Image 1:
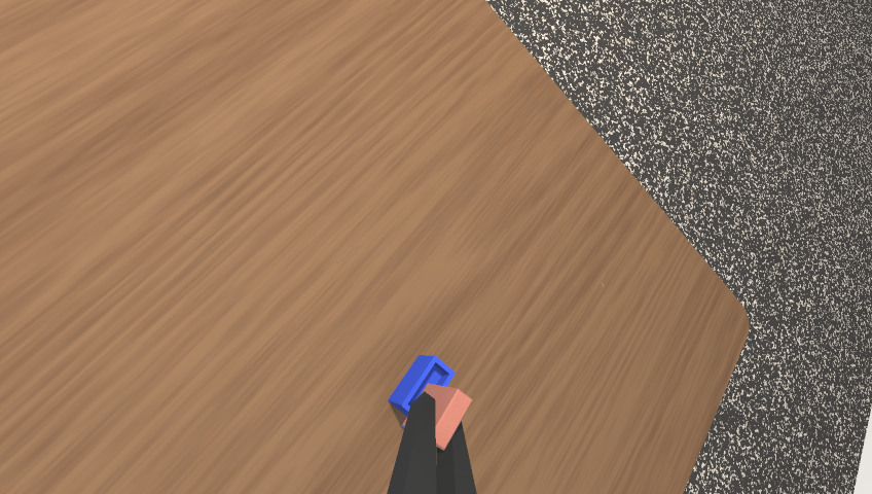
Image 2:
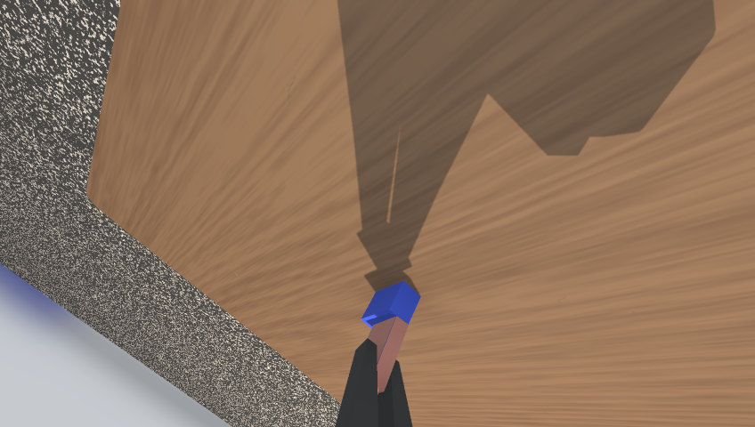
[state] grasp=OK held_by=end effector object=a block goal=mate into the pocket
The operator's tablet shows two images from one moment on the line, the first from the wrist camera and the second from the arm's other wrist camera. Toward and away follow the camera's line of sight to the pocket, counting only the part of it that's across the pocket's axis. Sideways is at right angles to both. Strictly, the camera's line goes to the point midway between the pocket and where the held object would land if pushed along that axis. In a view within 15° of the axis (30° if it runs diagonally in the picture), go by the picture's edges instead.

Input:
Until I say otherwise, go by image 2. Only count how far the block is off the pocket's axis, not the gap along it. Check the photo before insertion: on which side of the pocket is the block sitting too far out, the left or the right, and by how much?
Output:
The right, 3.4 mm

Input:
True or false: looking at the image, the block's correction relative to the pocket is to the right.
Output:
False

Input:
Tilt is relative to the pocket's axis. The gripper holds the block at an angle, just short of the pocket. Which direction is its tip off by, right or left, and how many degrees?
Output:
Left, 4 degrees

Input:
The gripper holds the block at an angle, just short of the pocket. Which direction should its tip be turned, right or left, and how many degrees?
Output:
Right, 4 degrees

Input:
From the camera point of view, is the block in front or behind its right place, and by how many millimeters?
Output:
In front, 8.4 mm

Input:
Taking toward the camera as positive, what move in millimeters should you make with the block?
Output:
-8.4 mm

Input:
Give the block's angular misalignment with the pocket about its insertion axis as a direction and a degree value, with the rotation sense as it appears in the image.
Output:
anticlockwise 2 deg

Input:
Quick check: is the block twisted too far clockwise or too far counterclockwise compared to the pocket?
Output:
counterclockwise

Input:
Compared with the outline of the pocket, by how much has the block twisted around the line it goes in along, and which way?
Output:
Anticlockwise, 2°.
